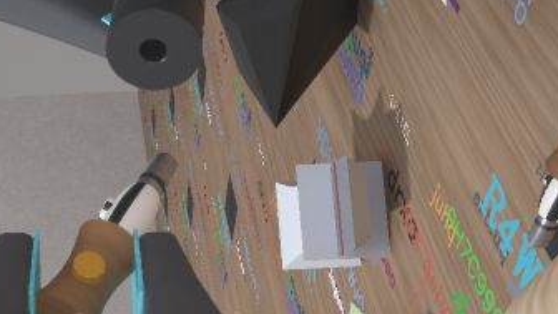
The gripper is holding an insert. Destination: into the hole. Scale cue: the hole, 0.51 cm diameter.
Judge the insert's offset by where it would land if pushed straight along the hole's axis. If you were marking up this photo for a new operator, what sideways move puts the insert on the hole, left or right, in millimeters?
Left, 4.5 mm
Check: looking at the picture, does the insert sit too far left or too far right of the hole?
Too far right
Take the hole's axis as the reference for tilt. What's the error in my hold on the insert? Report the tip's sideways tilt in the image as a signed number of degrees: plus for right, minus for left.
20°
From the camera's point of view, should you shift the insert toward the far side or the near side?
The near side
